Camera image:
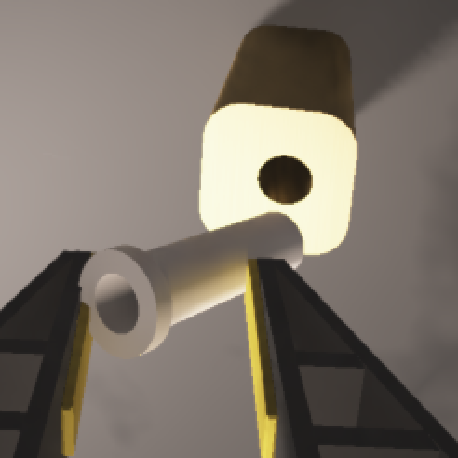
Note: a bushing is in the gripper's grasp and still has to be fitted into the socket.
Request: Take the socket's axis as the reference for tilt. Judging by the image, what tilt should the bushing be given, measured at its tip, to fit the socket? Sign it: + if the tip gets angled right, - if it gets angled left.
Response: -29°

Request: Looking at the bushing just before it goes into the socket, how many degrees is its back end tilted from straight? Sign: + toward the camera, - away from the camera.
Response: +11°

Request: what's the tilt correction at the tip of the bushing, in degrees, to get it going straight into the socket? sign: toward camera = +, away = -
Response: +11°

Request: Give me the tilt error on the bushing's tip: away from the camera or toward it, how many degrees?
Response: Away from the camera, 11°
